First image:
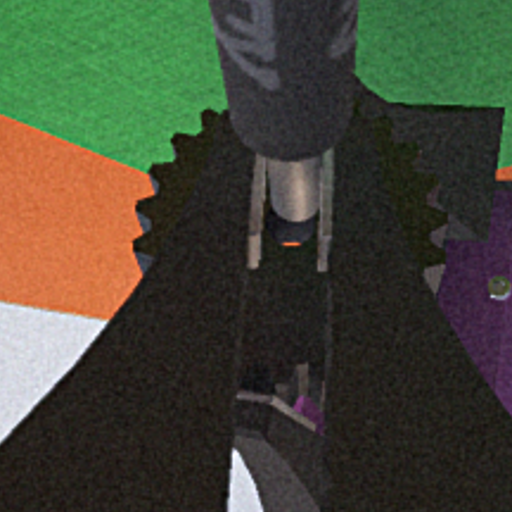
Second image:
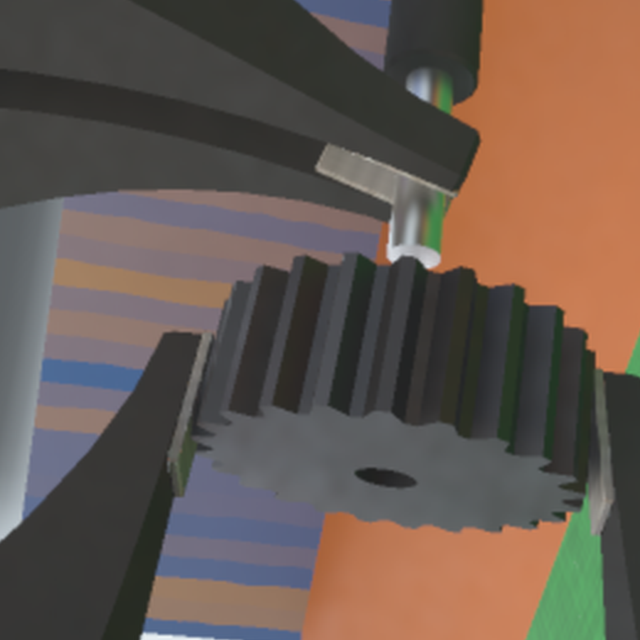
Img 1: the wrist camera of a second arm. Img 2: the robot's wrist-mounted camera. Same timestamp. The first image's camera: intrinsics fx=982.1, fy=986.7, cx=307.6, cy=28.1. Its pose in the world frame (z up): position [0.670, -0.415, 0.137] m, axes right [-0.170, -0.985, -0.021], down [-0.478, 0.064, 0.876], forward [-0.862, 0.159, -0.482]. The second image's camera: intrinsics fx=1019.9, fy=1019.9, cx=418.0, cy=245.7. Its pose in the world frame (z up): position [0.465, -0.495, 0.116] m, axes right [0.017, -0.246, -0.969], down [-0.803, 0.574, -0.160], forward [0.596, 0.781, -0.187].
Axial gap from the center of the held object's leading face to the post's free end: 12 mm
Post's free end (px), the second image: [413, 257]
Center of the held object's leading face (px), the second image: [408, 343]

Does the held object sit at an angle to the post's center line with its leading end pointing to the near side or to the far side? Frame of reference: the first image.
Far side

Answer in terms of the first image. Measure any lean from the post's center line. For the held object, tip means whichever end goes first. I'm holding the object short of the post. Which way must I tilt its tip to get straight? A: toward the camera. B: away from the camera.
A
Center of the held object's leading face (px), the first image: [290, 221]

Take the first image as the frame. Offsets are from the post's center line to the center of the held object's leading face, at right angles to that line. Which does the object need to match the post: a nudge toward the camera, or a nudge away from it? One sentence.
It needs a nudge toward the camera.

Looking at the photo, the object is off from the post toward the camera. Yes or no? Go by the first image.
No
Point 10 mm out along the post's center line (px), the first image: [298, 221]
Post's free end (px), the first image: [296, 196]
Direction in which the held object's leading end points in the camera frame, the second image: [0.14, -0.87, 0.48]
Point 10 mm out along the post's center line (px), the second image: [407, 327]
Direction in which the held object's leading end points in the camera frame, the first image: [0.00, -0.56, -0.83]
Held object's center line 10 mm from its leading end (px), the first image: [291, 247]
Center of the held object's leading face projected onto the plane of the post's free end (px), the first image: [288, 193]
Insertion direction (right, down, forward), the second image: [0.08, -0.88, 0.47]
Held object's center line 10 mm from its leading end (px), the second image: [395, 418]
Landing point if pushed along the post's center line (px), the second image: [415, 261]

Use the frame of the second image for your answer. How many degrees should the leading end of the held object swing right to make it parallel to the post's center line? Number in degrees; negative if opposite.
-4

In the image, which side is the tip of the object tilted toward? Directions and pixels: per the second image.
Right
